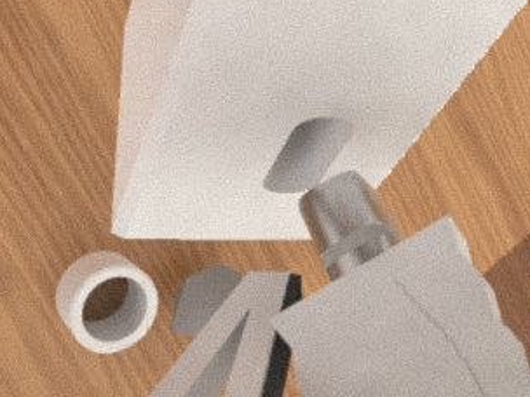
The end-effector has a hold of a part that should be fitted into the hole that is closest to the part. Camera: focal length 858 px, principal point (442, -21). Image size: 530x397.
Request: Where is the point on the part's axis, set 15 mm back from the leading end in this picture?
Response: (396, 311)

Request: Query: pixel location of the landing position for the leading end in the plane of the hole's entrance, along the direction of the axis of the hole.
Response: (333, 123)

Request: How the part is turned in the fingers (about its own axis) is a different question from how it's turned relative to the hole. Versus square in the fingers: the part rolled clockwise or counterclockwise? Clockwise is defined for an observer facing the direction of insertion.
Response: Counterclockwise

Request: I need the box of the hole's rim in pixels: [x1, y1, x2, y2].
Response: [261, 117, 354, 193]

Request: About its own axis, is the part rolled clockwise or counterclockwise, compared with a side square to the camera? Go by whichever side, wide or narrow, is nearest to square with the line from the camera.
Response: Counterclockwise

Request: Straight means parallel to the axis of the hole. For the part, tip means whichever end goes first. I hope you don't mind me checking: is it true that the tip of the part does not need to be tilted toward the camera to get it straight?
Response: Yes

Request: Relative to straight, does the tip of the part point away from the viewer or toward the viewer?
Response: toward

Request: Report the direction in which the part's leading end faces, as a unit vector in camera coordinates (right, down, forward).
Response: [-0.48, -0.78, 0.39]

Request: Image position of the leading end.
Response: (340, 197)

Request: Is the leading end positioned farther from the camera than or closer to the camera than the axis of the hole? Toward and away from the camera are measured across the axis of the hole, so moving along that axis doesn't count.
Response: Closer

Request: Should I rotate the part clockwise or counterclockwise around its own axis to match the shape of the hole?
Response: Clockwise

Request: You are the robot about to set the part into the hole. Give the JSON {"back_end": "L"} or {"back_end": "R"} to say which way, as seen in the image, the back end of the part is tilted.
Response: {"back_end": "R"}
